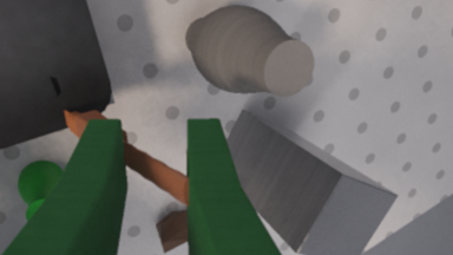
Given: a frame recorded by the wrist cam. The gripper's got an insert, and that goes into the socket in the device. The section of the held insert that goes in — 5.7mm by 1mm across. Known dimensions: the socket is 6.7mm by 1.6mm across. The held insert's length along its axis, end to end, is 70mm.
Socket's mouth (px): (56, 86)
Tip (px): (66, 117)
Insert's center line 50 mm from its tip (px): (139, 161)
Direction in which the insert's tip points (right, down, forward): [-0.55, -0.26, 0.79]
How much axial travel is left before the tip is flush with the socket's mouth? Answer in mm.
Can't tell exactly when looking along the axis: roughly 0 to 12 mm. A look from the side would settle it.
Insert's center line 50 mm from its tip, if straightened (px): (83, 185)
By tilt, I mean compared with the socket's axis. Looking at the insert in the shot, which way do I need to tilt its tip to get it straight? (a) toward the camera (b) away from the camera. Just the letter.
a
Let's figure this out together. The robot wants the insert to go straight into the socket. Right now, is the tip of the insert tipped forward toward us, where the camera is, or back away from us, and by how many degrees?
Back away from us, 2 degrees.
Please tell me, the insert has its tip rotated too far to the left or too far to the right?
Too far to the left.
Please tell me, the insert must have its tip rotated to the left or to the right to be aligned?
To the right.
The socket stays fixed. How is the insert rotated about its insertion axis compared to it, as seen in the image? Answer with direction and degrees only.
clockwise 8 degrees
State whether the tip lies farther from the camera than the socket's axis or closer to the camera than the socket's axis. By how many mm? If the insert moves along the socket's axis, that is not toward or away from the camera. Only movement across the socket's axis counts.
Farther, 11.1 mm
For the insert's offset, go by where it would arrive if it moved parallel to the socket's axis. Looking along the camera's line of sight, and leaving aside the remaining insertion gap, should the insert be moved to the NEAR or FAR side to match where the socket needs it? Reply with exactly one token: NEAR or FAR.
NEAR
